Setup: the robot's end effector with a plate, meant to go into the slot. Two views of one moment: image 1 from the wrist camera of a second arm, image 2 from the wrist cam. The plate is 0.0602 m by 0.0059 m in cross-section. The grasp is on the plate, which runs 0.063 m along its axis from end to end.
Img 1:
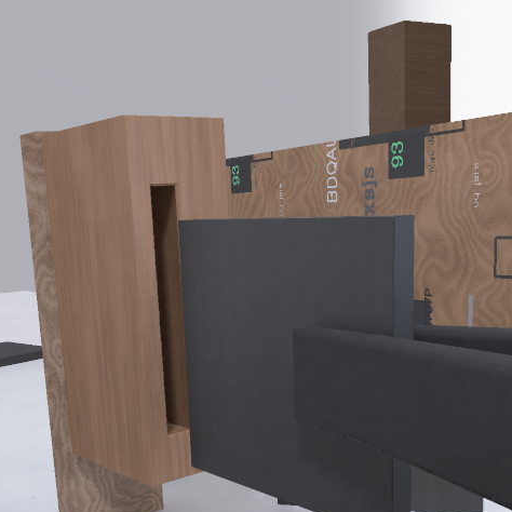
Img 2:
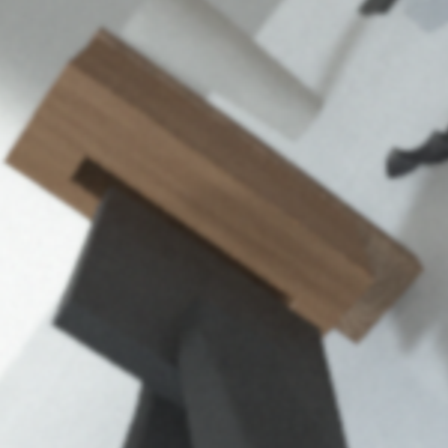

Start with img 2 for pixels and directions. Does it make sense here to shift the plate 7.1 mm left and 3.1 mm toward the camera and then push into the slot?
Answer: Yes. It's already straight, so go ahead.
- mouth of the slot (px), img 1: (172, 313)
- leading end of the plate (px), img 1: (194, 346)
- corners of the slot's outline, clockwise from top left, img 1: (151, 185), (176, 185), (191, 429), (168, 435)
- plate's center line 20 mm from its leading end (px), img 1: (248, 355)
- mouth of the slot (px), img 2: (185, 241)
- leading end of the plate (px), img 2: (212, 268)
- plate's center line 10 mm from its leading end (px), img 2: (211, 285)
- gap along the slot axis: 7.2 mm
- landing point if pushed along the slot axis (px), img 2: (213, 256)
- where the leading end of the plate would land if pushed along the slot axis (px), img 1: (177, 343)
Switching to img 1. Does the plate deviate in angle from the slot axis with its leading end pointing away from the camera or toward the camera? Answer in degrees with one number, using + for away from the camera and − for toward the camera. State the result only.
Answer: -1
